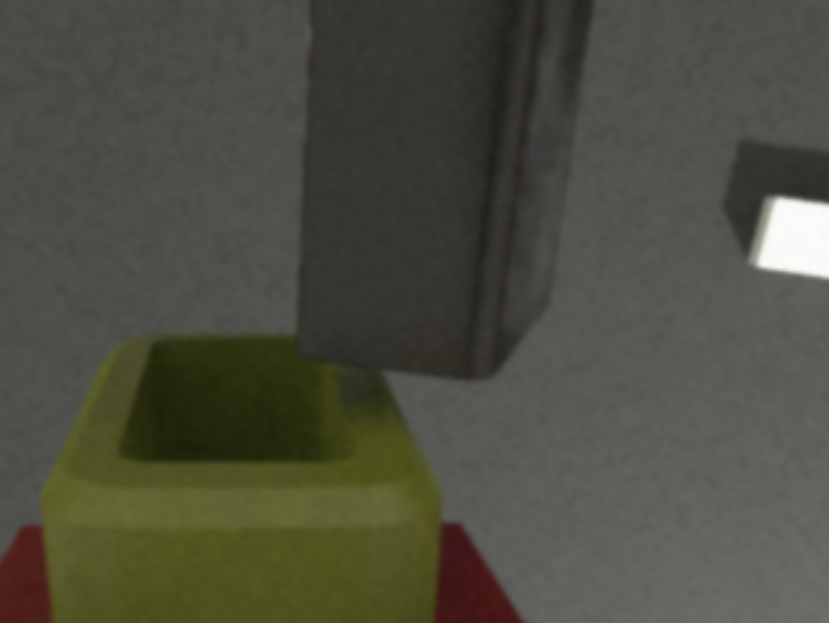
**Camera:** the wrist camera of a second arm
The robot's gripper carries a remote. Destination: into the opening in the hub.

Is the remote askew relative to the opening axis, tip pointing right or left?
left

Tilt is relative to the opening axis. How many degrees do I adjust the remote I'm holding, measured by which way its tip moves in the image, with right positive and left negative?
2°

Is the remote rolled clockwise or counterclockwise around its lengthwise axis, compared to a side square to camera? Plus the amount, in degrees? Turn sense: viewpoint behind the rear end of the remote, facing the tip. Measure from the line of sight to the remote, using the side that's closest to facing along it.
11 deg clockwise

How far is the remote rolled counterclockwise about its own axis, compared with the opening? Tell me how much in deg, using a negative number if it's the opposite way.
-22

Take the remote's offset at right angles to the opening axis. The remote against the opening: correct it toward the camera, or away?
toward the camera

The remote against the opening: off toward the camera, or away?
away

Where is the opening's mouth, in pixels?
[238, 388]

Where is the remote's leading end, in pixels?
[439, 326]

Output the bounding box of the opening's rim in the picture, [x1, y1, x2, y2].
[112, 337, 361, 463]

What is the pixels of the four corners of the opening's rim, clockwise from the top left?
[153, 337], [321, 339], [361, 462], [112, 463]

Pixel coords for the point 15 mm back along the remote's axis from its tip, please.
[456, 162]

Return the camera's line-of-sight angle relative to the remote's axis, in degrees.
79

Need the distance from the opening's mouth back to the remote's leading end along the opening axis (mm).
4.1

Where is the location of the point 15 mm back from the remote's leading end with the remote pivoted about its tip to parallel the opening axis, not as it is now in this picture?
[450, 161]

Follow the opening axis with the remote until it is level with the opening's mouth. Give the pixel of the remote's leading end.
[436, 368]
